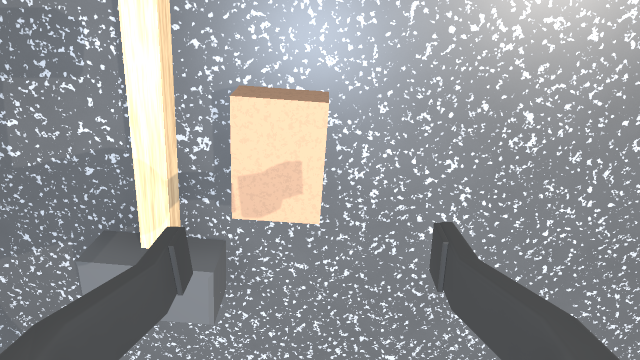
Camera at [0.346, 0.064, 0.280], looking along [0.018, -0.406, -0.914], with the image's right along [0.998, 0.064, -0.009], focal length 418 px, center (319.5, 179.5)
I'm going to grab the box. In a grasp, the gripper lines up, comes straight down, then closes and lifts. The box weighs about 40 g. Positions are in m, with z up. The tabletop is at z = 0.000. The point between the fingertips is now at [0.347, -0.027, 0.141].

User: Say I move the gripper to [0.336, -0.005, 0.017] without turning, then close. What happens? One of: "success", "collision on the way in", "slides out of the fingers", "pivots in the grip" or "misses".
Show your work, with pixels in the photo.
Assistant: Open fingertips: [227, 112] and [374, 109]
Their height above the table: 0.017 m
Way in: clear.
The fingers overlap it by 0.015 m from their tips.
Width at the pads: 0.062 m
Once gripped, the pads press on it about 5° from head-on.
Weight: about 40 g
Center of mass: [279, 155], 0.032 m horizontally from the middle of where it's gripped
The pads can hold that.
Answer: success
